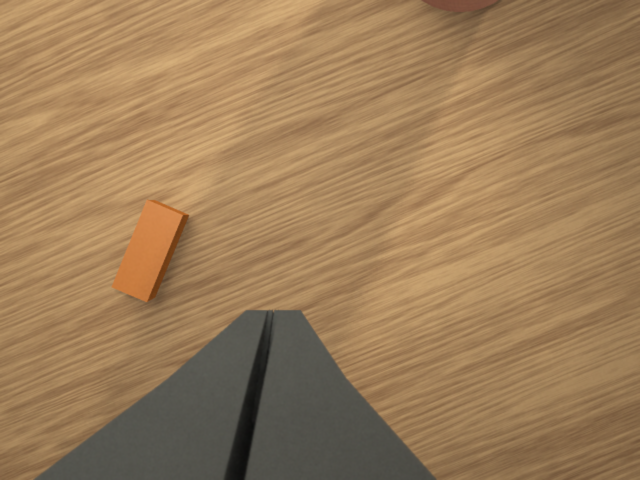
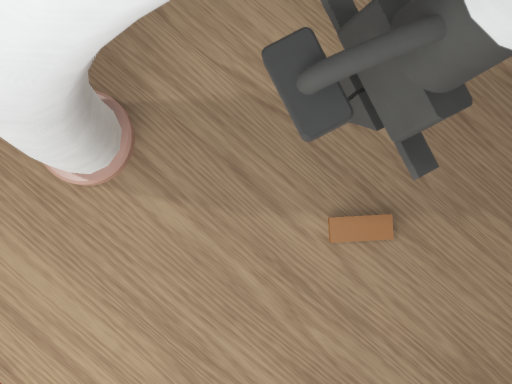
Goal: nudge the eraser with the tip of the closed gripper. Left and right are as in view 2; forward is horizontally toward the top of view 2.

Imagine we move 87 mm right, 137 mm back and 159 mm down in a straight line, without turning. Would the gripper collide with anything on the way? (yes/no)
no
